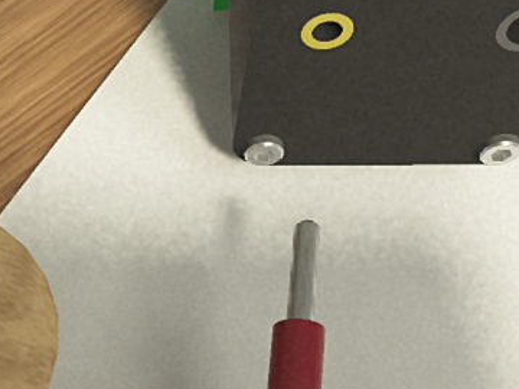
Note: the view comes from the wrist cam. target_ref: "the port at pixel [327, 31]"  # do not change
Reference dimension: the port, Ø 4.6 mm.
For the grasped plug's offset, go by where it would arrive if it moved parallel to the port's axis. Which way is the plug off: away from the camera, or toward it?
away

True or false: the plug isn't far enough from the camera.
False

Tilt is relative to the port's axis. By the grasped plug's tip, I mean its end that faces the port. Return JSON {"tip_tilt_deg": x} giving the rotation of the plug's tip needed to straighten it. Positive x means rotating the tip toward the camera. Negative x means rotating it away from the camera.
{"tip_tilt_deg": -3}

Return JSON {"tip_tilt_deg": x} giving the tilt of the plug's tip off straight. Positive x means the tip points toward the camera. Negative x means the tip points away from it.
{"tip_tilt_deg": 3}

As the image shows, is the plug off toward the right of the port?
No

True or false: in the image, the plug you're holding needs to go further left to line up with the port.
False

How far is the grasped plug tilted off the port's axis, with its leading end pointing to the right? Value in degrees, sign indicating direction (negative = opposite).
7

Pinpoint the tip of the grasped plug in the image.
[307, 224]

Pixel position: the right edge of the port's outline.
[343, 28]

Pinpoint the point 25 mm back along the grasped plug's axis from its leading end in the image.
[295, 372]

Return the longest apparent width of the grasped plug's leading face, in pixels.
19 px

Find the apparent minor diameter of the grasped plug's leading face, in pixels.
9 px

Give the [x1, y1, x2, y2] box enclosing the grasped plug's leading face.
[298, 219, 316, 228]

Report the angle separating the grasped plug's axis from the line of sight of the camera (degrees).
60°

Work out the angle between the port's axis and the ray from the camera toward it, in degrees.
48°

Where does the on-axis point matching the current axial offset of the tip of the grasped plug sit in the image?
[337, 166]

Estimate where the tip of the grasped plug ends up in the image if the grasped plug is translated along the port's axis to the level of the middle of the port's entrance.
[299, 96]
